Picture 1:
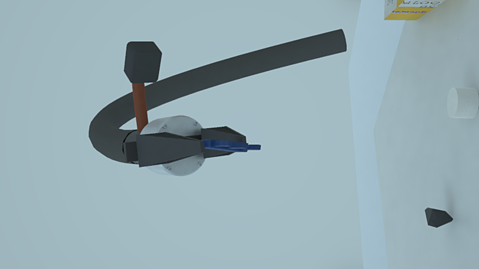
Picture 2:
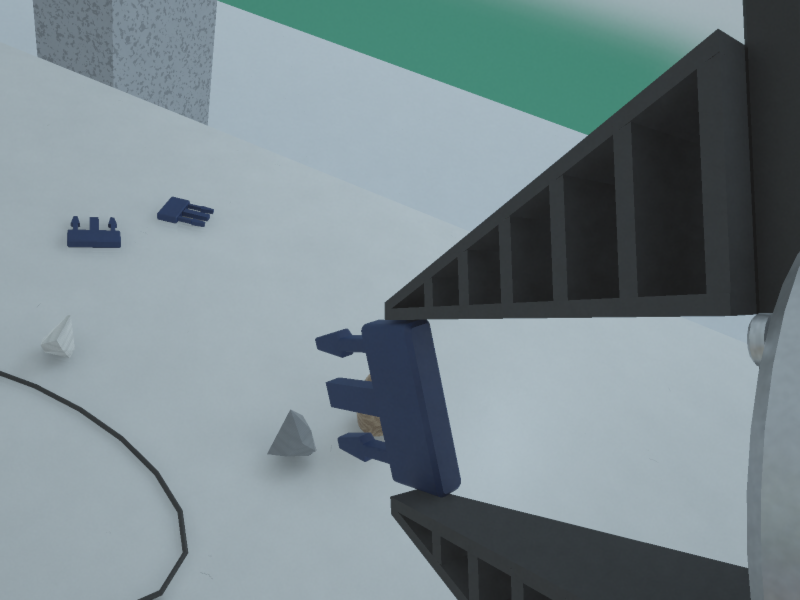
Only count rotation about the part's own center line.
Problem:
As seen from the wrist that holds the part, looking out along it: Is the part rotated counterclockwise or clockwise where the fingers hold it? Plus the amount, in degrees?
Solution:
Counterclockwise, 12°
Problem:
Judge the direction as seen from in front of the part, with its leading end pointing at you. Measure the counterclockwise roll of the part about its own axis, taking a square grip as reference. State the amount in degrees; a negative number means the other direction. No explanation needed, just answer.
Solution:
-12
